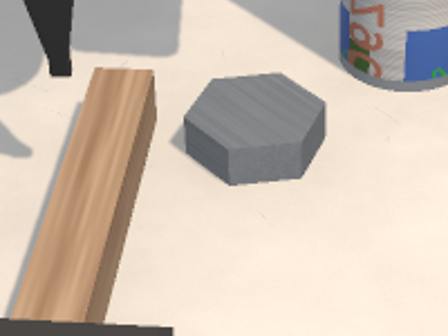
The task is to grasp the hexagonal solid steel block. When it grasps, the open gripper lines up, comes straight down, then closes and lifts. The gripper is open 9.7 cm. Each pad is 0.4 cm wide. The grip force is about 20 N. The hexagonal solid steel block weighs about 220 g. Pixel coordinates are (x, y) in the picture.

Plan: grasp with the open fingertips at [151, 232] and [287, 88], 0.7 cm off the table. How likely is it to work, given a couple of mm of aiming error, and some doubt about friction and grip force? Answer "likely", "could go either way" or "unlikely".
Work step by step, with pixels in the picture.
Way in: clear.
The fingers overlap it by 0.9 cm from their tips.
Width at the pads: 4.8 cm
Once gripped, the pads press on it about 10° from head-on.
Weight: about 220 g
Center of mass: [255, 127], 0.3 cm horizontally from the middle of where it's gripped
The pads can hold that.
Answer: likely
